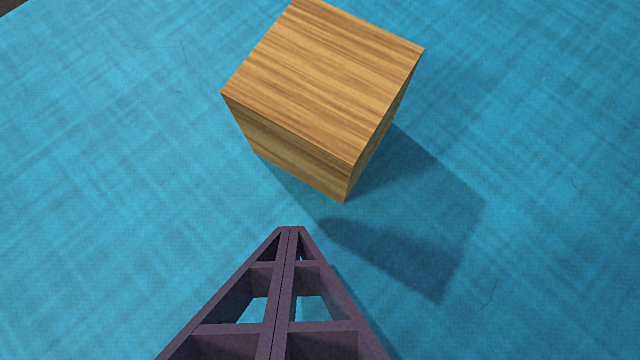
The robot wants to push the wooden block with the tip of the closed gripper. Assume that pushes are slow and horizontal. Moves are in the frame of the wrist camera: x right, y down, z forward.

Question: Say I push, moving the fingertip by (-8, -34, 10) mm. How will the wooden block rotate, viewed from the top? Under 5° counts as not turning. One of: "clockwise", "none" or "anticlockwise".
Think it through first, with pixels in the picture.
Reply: The push goes from (291, 238) to (272, 140).
In the picture, it goes mostly up.
The center of mass is at (324, 110). Projected to the push's height, it's at (324, 124).
The push's line passes left of the center of mass.
Pushing up, left of the center of mass, turns it clockwise.
Answer: clockwise
